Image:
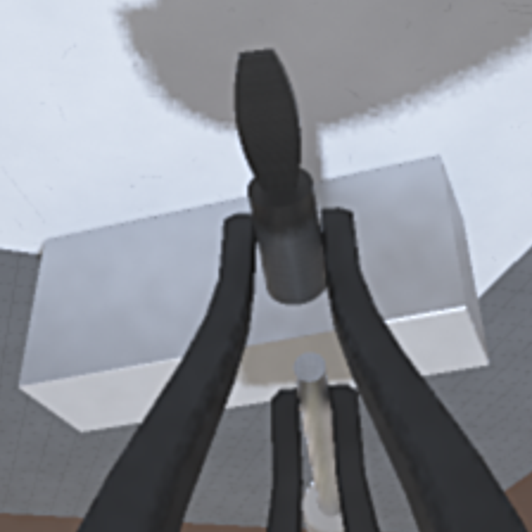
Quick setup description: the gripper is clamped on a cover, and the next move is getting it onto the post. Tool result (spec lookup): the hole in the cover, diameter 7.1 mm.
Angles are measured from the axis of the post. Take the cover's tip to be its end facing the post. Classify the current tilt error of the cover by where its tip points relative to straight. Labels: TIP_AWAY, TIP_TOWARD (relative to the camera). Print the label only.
TIP_TOWARD
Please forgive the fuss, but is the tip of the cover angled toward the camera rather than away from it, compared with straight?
Yes
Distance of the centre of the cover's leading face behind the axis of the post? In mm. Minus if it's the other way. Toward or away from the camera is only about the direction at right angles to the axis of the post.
1.3
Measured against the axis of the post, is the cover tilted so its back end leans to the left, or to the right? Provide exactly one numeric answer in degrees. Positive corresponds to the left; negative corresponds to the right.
1
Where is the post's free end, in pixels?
(309, 366)
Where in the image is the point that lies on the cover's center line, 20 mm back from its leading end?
(282, 198)
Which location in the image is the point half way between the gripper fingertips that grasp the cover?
(288, 216)
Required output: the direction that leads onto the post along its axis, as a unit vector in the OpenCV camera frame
[0.09, 0.75, 0.65]
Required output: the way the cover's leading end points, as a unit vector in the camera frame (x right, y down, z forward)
[0.13, 0.86, 0.49]
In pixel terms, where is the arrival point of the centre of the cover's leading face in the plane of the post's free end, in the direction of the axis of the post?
(309, 360)
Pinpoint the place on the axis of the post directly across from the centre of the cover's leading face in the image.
(297, 289)
